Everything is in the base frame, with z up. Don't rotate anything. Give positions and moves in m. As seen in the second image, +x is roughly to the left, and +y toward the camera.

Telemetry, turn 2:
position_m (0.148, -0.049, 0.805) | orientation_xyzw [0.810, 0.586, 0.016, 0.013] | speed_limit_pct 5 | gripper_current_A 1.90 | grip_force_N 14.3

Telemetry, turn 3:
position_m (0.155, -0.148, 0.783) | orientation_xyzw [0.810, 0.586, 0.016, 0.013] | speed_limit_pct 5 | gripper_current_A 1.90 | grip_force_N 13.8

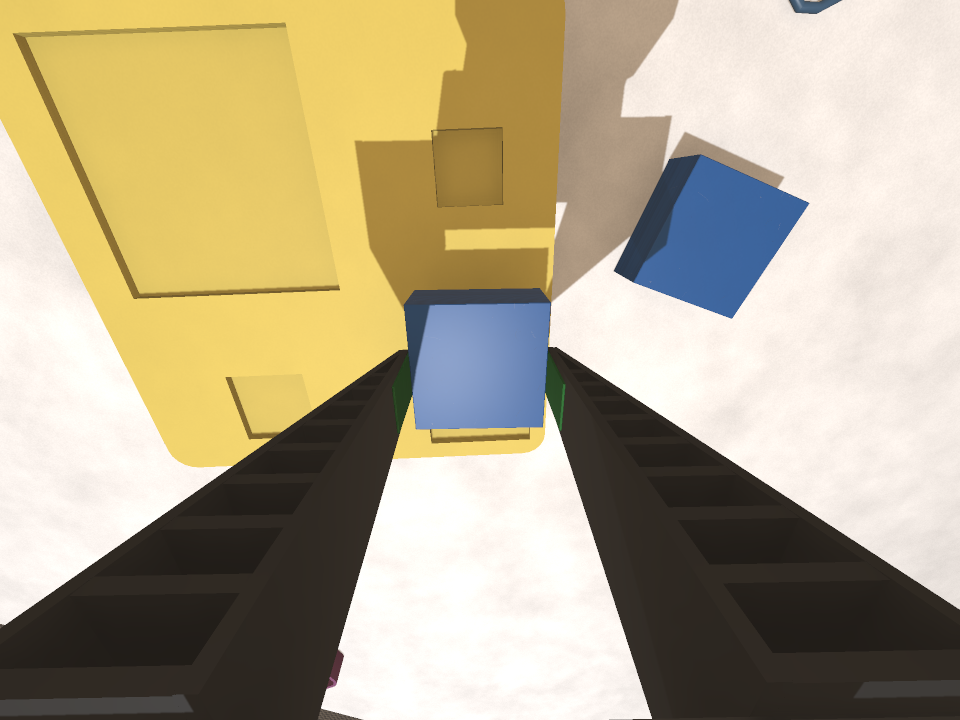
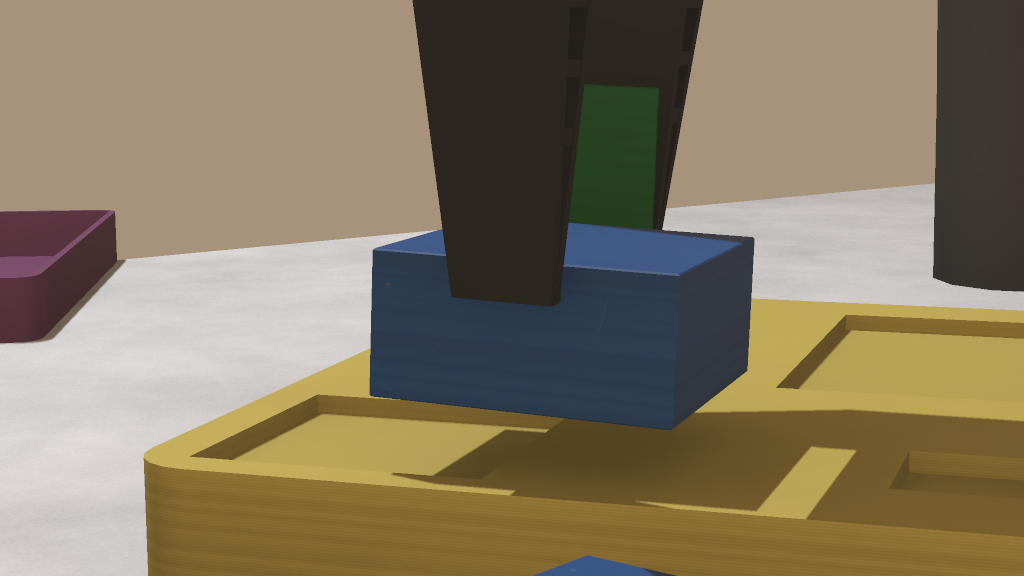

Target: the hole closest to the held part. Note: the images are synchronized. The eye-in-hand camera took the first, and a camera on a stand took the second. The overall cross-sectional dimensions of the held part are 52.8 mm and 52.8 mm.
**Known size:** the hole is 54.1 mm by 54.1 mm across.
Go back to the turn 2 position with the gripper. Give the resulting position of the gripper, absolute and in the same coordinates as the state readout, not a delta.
(0.148, -0.049, 0.805)
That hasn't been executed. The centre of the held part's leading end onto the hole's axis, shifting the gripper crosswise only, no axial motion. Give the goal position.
(0.187, -0.159, 0.783)
